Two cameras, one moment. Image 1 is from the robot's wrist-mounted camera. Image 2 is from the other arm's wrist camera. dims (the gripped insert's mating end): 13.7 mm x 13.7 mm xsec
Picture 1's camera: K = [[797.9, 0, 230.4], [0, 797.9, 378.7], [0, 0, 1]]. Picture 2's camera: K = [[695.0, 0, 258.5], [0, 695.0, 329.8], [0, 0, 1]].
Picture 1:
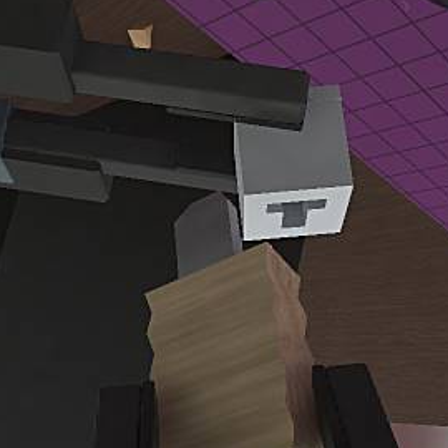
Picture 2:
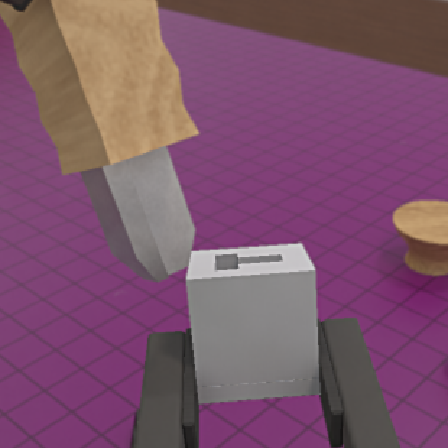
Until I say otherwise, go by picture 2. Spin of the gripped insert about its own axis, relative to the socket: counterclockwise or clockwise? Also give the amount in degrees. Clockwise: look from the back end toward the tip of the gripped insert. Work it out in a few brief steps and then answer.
Across its tip, its midline runs from (150, 280) to (185, 265)
Matched to the socket, that would run from (149, 279) to (187, 266)
So it's rolled about 28° counterclockwise
So: Counterclockwise, 28°
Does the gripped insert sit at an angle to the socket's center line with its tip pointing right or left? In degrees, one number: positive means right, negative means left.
14
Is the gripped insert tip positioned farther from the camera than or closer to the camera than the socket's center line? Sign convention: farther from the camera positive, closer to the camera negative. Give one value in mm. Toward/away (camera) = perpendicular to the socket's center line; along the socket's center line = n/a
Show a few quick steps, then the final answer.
Picture 2: tip at (168, 273), socket at (248, 260)
Picture 1: tip at (213, 206), socket at (295, 214)
Let g be the gap along the axis, d the offset away from picture 2's camera, and s the offset to the right in picture 2
s ≈ -16.2 mm
In picture 2 it looks -1.4 mm out along the axis: 0.97 g + 0.23 d + 0.01 s = -1.4
In picture 1 it looks -18.1 mm across the axis (right is positive): 1.0 d - 0.09 s = -18.1
Solving: g = 3.4 mm, d = -19.6 mm
So: -19.6
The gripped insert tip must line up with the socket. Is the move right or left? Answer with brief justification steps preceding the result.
Tip at (168, 273), socket at (248, 260)
Gap along the axis ≈ 3.4 mm
Pushed straight in, it lands at (170, 290)
Its miss has a component of 80.3 px left
Scale that way ≈ 4.96 px/mm
Offset = 80.3 / 4.96 = 16.2 mm
So: Right
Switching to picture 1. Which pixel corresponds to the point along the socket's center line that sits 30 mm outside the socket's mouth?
(309, 328)
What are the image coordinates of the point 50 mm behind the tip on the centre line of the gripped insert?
(235, 400)
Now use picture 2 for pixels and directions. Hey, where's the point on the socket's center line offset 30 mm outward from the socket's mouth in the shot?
(238, 115)
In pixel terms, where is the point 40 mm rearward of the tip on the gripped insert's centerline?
(87, 52)
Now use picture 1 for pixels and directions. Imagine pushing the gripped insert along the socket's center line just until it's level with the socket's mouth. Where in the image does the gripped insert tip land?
(212, 192)
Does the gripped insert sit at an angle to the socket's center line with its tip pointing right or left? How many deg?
Left, 1°
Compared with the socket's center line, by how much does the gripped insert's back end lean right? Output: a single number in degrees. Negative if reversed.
1
